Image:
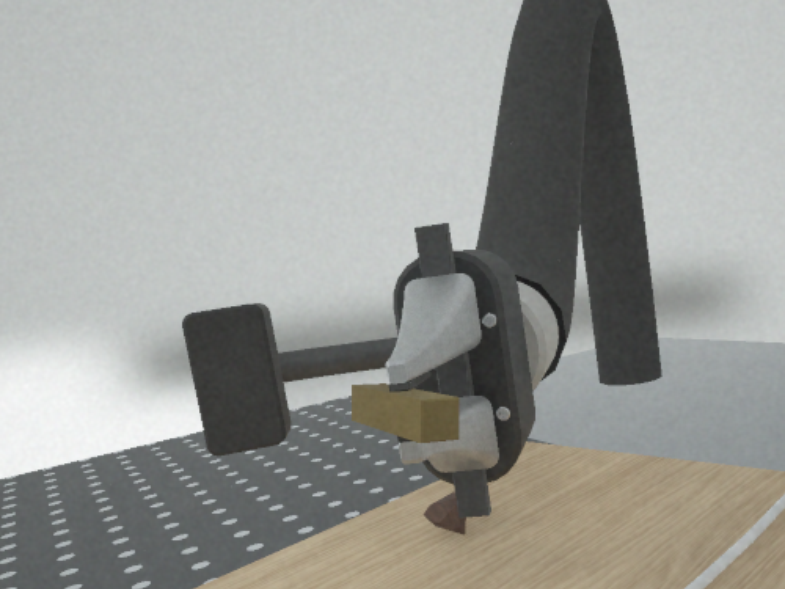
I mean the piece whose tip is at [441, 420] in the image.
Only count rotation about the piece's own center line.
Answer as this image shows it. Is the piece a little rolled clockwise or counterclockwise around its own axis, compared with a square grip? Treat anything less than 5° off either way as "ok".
clockwise
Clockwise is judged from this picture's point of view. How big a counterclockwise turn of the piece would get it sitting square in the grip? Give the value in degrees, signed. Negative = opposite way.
9.6
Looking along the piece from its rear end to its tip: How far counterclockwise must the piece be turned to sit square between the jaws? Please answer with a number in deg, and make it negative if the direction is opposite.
-9.6
